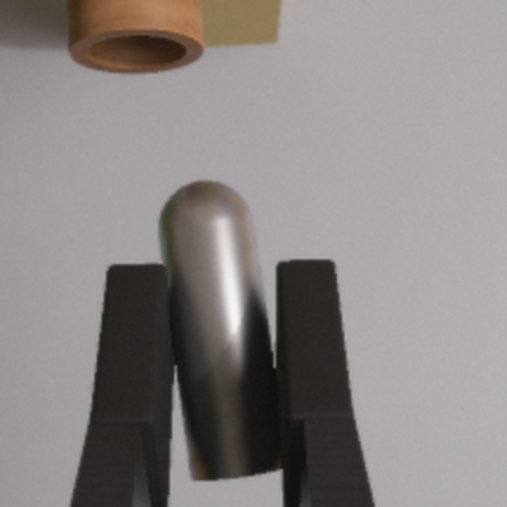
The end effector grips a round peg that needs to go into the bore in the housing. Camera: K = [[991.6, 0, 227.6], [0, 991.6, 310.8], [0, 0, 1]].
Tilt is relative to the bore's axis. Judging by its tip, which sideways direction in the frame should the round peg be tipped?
Right
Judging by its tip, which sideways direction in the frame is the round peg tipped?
Left
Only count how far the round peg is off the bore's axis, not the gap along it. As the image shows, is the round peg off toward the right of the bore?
Yes
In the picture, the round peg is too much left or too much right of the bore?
Too much right
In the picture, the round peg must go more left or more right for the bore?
More left
